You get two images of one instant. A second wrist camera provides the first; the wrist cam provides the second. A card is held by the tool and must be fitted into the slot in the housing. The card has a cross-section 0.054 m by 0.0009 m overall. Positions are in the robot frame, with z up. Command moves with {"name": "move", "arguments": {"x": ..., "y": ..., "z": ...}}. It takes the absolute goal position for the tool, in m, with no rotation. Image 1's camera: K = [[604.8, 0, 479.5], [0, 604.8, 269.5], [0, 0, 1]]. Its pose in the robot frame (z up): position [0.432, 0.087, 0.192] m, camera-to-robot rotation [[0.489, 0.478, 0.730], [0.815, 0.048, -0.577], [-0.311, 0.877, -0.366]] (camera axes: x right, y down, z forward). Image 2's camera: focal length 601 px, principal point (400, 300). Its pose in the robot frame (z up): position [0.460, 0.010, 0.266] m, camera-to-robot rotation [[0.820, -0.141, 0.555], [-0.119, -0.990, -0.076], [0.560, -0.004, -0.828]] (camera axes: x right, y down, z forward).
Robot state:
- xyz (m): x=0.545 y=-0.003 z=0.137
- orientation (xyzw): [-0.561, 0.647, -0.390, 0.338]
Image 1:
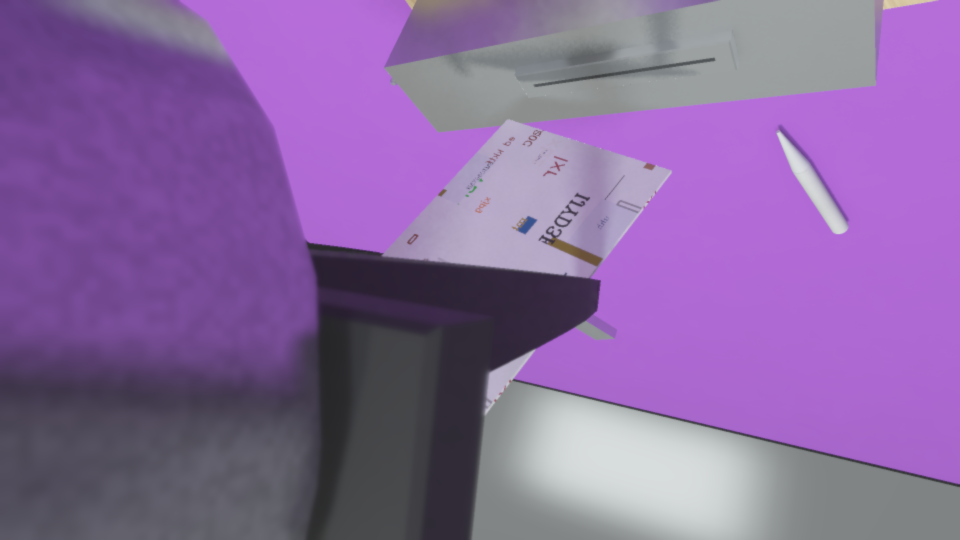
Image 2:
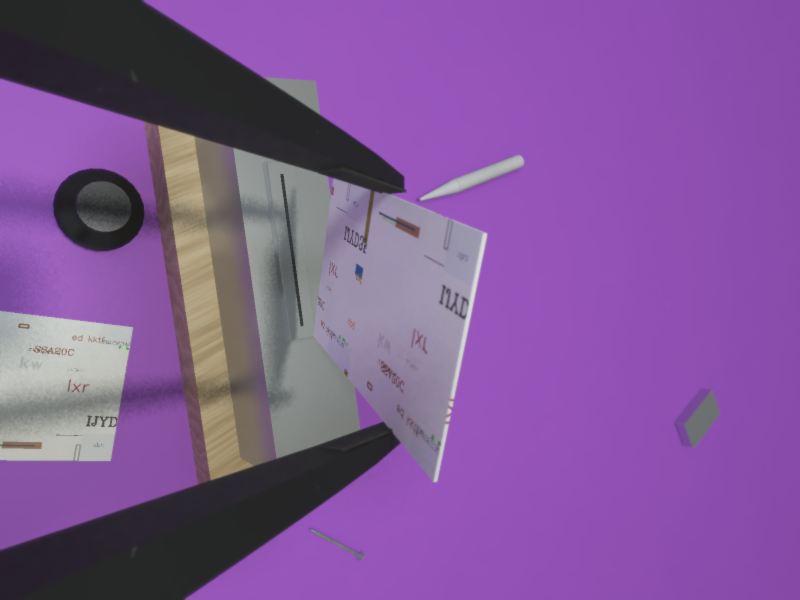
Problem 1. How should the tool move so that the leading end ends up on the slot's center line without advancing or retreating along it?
{"name": "move", "arguments": {"x": 0.545, "y": 0.001, "z": 0.137}}
